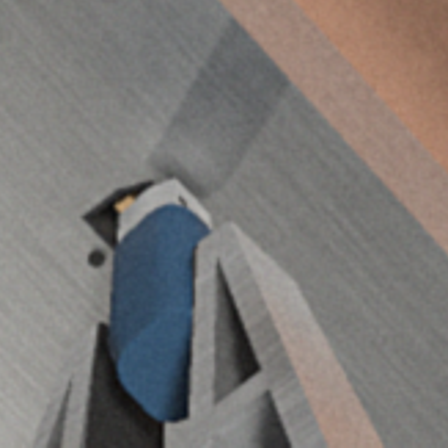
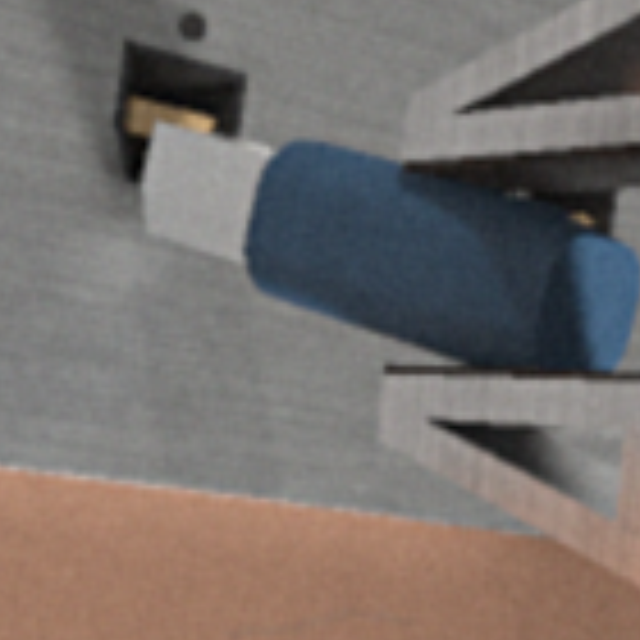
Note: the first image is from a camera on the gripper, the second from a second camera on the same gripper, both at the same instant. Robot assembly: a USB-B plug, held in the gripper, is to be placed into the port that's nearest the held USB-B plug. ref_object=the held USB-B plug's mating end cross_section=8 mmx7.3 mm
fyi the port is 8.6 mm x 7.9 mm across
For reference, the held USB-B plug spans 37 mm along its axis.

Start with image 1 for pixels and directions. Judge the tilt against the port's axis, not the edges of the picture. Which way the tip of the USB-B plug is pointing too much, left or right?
It points too much to the left.
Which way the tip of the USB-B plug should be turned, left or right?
It should be turned to the right.
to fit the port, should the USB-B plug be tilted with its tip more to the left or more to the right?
right
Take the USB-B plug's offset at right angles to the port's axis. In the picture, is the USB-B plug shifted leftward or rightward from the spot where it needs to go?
It's shifted rightward.
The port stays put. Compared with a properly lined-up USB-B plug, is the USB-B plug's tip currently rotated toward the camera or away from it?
The tip is rotated 13° away from the camera.
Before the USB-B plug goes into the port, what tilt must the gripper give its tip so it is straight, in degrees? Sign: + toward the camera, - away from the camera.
+13°
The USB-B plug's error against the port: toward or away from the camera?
Toward
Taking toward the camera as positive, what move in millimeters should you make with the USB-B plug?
-3.0 mm
